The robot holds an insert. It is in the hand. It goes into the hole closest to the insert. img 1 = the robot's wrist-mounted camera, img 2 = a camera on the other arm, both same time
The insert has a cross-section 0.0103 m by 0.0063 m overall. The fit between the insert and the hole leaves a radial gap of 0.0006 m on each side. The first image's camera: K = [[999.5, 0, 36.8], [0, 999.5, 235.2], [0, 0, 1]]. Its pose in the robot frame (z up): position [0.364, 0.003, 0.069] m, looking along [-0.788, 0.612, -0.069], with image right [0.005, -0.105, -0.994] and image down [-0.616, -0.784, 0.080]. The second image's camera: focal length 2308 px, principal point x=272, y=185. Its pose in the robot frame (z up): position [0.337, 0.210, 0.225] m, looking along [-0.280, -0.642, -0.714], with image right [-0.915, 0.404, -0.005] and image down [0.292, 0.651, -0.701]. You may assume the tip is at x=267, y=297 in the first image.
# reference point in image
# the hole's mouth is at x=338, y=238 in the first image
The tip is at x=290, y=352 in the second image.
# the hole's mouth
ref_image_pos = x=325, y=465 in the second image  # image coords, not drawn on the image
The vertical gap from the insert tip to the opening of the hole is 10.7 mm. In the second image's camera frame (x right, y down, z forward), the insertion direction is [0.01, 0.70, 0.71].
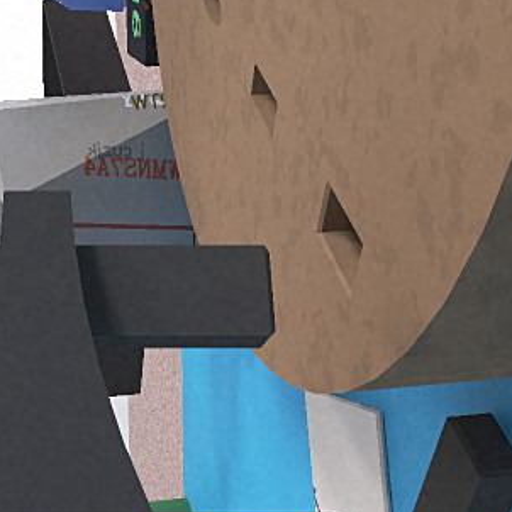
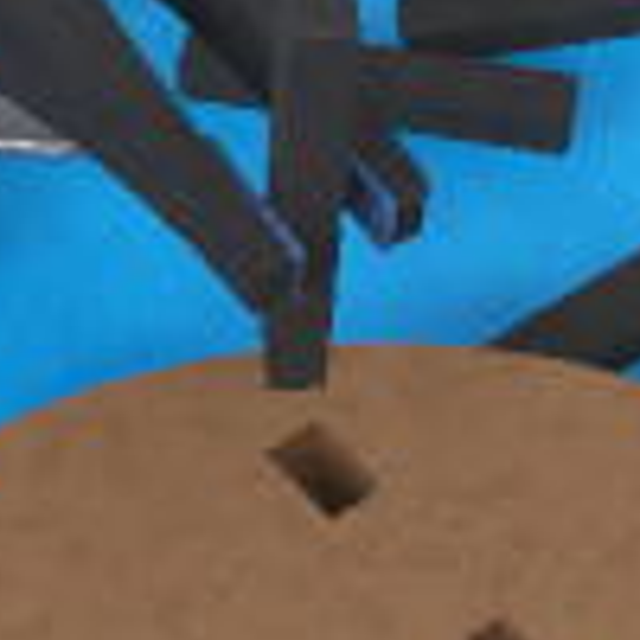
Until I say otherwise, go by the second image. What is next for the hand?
Tilt the insert's rear end 3 deg to the left and 5 deg further from the camera, pivoting on its tip. Twist it 31 deg anticlockwise, as seen from its rear end. Move the insert 3.8 mm to the right and 6.9 mm nearer to the camera. Then push it straight in.
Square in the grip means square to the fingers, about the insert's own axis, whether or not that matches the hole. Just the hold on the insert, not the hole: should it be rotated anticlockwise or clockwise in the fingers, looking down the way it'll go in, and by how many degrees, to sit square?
Anticlockwise, 28°
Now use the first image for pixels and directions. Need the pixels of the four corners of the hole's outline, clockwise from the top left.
x=327, y=184, x=361, y=245, x=349, y=294, x=317, y=232
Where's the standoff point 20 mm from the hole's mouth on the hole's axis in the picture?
x=172, y=252
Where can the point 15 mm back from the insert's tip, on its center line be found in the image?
x=134, y=297
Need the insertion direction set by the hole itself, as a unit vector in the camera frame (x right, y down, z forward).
[0.99, -0.08, 0.07]
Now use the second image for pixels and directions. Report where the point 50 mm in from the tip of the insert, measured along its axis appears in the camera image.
x=317, y=35
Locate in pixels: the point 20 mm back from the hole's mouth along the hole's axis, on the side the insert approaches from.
x=327, y=345
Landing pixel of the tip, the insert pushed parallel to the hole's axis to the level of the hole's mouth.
x=290, y=415
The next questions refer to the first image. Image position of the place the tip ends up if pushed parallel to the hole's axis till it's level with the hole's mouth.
x=359, y=289
